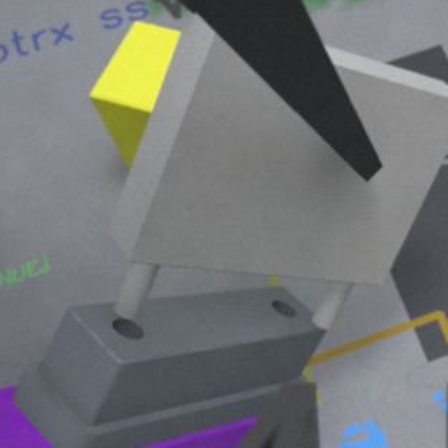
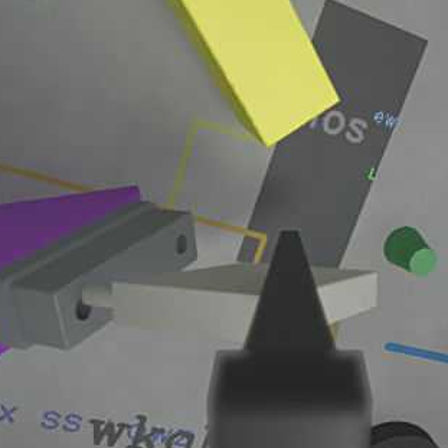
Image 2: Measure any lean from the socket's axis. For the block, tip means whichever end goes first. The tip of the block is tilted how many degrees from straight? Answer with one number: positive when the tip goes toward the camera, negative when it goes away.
-4°
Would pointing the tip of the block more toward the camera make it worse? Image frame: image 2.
No
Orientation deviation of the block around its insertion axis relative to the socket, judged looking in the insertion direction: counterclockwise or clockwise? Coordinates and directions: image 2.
clockwise
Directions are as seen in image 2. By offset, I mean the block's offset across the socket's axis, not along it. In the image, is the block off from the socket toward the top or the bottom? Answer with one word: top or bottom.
bottom
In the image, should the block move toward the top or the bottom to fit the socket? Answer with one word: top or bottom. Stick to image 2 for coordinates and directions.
top
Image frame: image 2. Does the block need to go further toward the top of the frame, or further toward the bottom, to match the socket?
Further toward the top
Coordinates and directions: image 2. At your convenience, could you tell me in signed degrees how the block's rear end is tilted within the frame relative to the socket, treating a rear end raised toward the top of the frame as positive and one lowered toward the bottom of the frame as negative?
+2°
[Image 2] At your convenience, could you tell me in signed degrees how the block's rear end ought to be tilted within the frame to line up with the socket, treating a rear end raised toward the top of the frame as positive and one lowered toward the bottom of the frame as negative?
-2°
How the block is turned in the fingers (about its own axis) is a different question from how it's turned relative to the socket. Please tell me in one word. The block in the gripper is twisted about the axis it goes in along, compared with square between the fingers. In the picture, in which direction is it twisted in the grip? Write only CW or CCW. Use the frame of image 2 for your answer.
CW
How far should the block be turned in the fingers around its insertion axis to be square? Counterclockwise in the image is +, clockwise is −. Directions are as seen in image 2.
15°
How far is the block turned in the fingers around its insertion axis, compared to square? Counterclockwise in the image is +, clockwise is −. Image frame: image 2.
-15°
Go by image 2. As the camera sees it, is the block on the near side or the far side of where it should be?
the far side
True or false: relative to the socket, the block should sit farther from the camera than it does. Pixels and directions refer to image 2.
False
